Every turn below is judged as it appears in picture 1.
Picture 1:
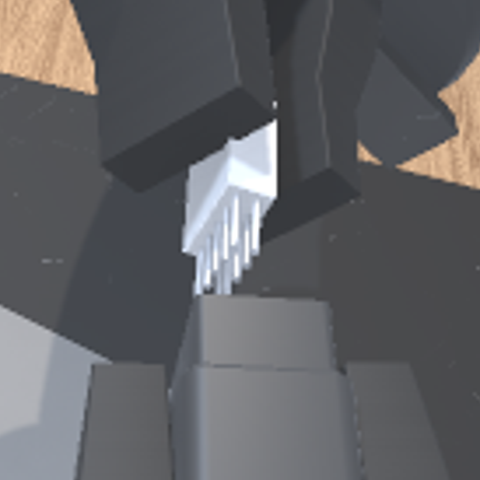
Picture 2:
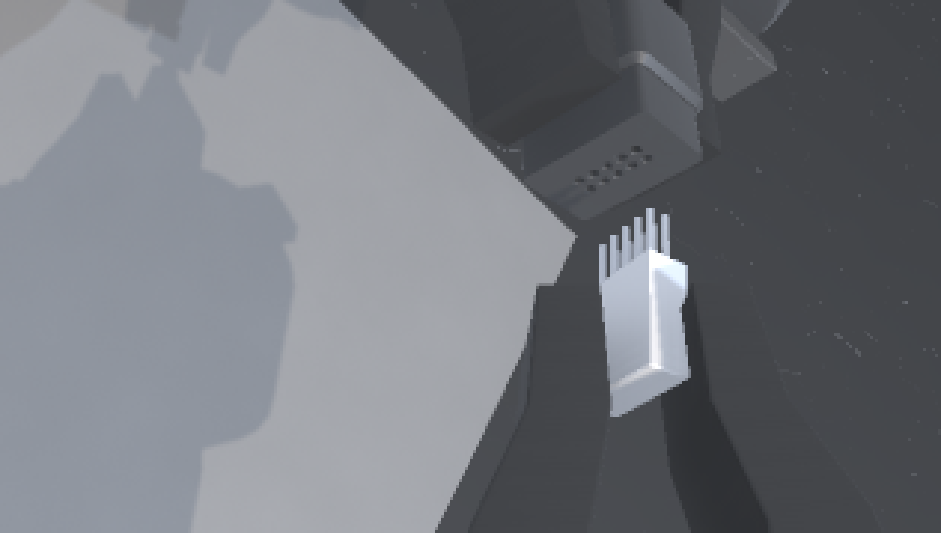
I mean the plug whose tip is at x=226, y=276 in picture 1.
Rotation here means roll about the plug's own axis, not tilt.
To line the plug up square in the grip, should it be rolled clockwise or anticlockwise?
Clockwise
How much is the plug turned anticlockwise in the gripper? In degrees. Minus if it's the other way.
29
